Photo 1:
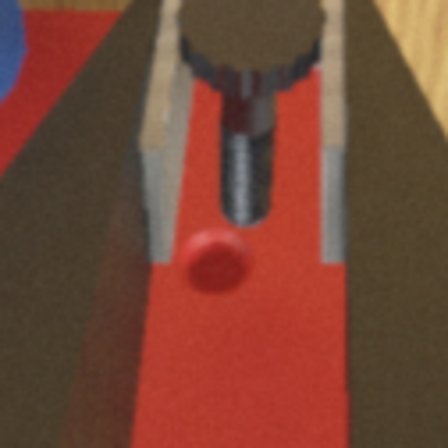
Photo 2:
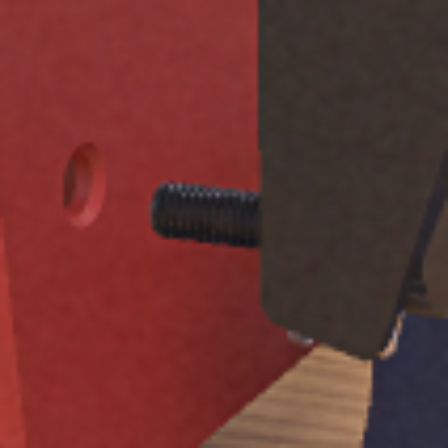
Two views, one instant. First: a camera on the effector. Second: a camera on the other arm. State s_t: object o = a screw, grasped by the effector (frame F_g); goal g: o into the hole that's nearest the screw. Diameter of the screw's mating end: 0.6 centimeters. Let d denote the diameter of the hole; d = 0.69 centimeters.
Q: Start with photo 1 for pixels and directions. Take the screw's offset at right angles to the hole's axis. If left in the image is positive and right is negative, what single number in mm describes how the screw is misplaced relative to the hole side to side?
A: -4 mm
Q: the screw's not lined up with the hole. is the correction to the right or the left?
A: to the left
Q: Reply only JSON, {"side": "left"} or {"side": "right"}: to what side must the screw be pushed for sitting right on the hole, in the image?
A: {"side": "left"}
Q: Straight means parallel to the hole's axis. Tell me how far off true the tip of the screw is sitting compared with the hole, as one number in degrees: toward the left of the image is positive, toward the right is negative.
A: 3°
